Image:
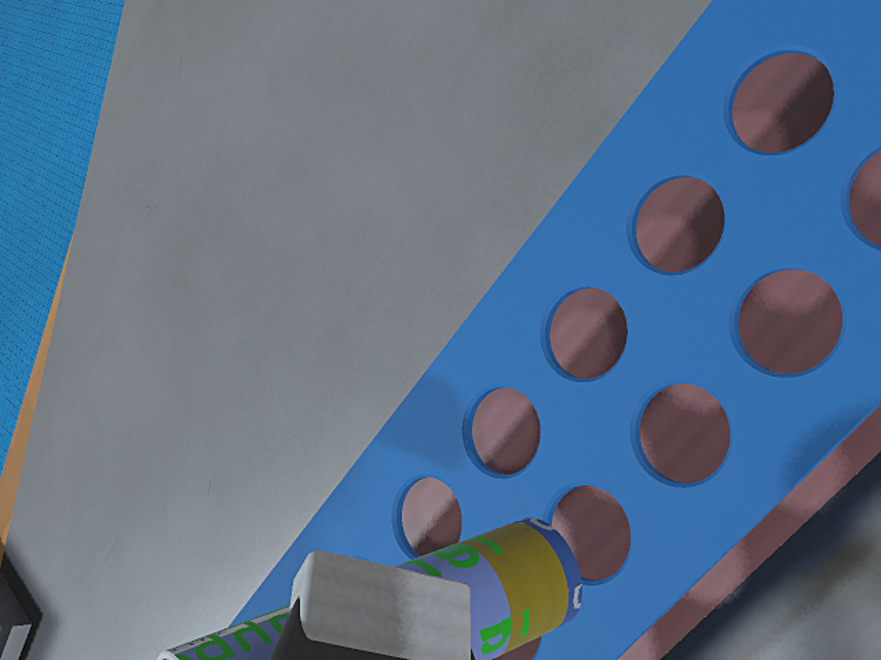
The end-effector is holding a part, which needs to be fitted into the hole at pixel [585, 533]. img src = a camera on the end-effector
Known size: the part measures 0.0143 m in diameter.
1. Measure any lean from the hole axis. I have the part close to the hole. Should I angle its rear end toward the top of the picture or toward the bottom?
Top
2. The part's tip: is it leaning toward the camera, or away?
toward
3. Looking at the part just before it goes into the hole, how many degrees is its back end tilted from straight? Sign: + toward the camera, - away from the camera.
-19.0°
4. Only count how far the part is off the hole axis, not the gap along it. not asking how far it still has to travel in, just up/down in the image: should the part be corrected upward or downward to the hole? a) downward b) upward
b
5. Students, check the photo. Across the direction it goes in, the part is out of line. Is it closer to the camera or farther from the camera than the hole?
Closer
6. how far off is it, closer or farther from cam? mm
closer, 8.5 mm
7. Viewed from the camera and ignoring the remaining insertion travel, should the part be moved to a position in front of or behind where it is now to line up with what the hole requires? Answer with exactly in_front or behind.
behind
